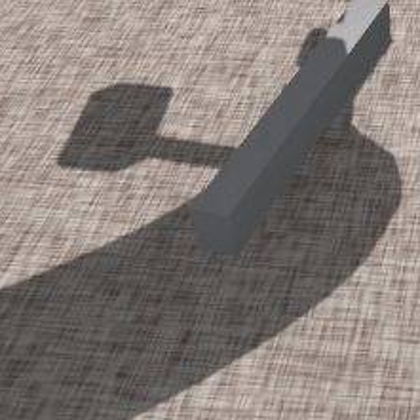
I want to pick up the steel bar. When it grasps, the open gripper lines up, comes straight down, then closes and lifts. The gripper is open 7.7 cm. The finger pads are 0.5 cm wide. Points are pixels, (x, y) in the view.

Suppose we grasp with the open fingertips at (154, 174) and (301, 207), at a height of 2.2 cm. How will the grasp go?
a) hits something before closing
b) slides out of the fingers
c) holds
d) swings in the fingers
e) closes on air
d
